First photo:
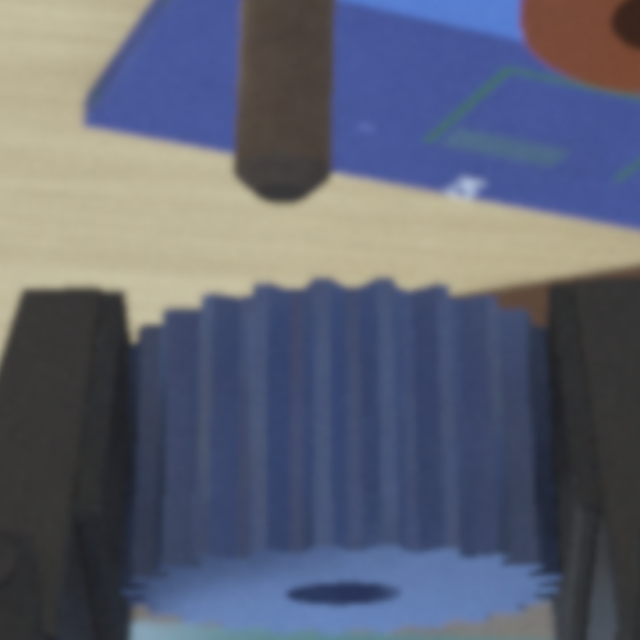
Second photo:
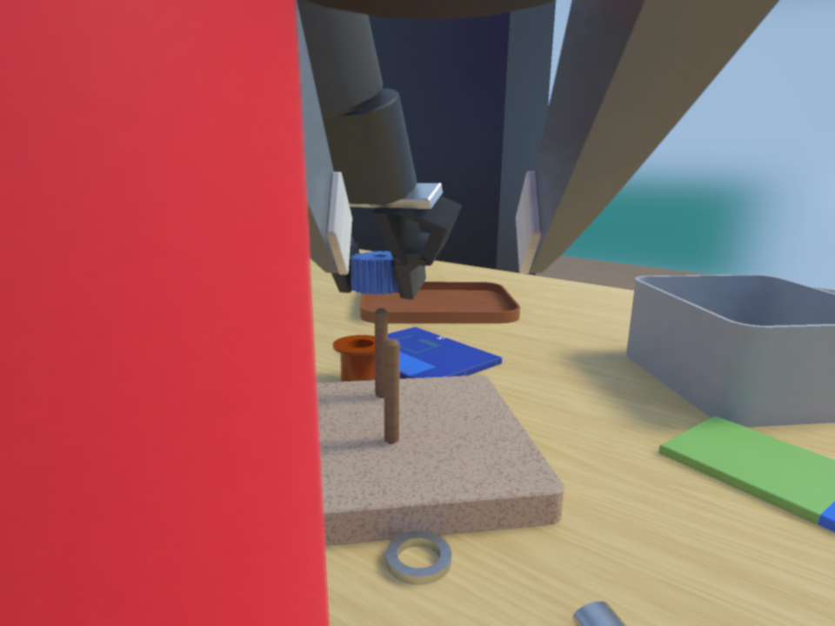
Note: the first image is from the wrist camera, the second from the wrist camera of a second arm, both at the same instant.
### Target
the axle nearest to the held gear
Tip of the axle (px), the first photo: (281, 194)
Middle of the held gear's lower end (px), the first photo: (340, 350)
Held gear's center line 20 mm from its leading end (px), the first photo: (343, 589)
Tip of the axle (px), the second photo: (381, 309)
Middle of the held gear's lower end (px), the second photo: (380, 288)
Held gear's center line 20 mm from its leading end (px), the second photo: (379, 256)
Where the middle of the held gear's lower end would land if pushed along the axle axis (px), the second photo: (380, 304)
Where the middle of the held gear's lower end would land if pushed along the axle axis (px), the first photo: (343, 232)
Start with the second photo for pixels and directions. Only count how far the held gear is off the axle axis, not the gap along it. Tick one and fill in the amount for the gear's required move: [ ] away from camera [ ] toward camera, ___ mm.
Toward camera, 9.6 mm
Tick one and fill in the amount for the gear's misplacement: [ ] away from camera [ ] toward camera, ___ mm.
Away from camera, 9.6 mm
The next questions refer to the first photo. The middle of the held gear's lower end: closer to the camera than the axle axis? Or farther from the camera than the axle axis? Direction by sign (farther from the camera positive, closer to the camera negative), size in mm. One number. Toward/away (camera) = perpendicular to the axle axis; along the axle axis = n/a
8.1
